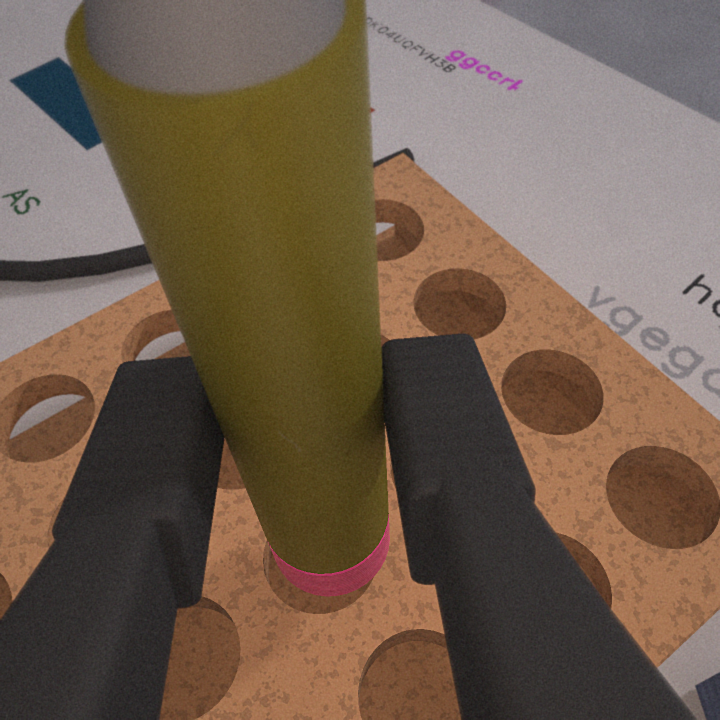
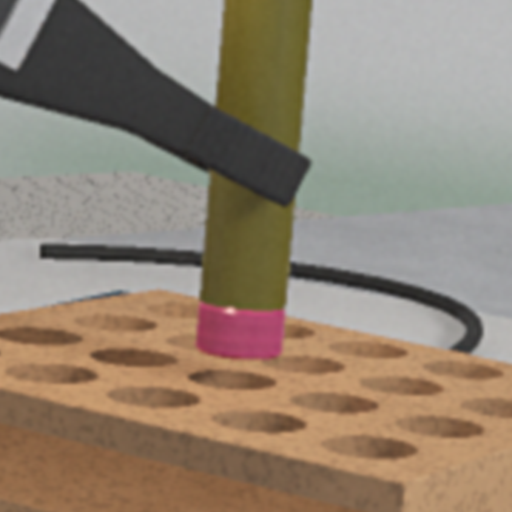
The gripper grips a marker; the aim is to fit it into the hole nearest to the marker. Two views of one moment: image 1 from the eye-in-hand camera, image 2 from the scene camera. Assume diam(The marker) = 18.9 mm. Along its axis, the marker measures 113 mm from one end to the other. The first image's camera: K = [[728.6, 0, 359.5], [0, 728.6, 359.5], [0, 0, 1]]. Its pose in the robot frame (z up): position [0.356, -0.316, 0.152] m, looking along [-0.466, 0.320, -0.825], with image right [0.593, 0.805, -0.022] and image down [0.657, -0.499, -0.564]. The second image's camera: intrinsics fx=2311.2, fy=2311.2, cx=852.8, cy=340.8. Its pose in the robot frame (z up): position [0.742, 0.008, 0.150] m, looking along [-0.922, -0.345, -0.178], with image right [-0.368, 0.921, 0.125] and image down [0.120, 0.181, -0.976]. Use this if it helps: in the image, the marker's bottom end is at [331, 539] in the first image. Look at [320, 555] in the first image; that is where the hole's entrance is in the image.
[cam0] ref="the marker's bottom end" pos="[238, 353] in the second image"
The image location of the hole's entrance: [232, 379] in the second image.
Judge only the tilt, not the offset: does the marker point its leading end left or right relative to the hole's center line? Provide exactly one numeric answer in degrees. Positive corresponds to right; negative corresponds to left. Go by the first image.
1
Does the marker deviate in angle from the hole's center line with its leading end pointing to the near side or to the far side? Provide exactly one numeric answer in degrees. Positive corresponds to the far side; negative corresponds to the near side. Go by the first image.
-1
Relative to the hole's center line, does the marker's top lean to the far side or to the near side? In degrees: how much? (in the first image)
Far side, 1 deg
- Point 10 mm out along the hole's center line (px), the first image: [316, 533]
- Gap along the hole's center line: 6.7 mm
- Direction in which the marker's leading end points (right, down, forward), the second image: [-0.12, 0.98, 0.15]
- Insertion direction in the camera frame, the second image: [-0.13, 0.98, 0.18]
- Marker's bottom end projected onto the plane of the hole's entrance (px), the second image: [236, 382]
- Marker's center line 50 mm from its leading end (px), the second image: [257, 130]
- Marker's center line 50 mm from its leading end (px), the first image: [292, 362]
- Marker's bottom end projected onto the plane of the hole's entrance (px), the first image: [333, 553]
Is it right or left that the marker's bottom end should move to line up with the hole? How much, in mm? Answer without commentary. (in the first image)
Left, 2.2 mm
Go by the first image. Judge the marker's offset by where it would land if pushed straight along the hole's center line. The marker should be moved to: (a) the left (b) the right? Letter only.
a
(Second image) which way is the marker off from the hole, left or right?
right
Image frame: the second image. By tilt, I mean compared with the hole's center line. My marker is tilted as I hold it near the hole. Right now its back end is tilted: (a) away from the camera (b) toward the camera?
a
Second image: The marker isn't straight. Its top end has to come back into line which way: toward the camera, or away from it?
toward
